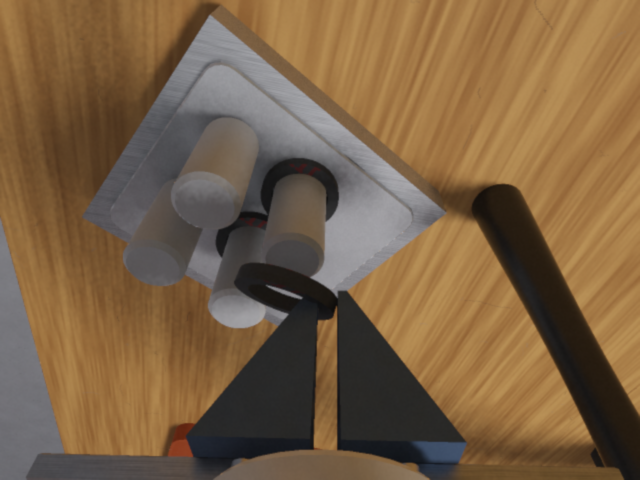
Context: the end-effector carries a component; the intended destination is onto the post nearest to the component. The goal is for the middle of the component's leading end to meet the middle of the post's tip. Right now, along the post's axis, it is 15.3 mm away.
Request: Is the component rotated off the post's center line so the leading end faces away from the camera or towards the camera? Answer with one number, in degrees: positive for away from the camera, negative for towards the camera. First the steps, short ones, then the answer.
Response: If it were straight, the component would be seen about 45° from end-on
It's seen about 74° from end-on
Its tail end leans 74 - 45 = 29° away from the camera, so its leading end points towards the camera
So: -29
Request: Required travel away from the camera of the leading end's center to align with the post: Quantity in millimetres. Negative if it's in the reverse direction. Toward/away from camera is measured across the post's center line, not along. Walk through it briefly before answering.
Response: Leading end at [288, 285], post at [292, 261]
Gap along the axis ≈ 15.3 mm
Pushed straight on, it lands at [292, 257]
Its miss has a component of 3.8 px towards the camera
Scale that way ≈ 1.97 px/mm
Offset = 3.8 / 1.97 = 1.9 mm
So: 1.9
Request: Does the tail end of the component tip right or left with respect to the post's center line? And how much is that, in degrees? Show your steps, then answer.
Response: Leading end at [288, 285]
10 mm back along its center line: [279, 312]
If it were straight, that would be at [286, 306]
The difference has a component of 6.6 px left
At about 2.96 px/mm, that's 6.6 / 2.96 = 2.2 mm
Its tail end leans asin(2.2 / 10) = 13° that way, so its leading end points right
So: Left, 13 degrees
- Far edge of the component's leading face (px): [292, 300]
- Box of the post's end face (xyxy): [265, 240, 319, 280]
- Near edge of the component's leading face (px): [284, 267]
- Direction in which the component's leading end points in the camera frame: [0.30, -0.86, 0.40]
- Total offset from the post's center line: 2.0 mm
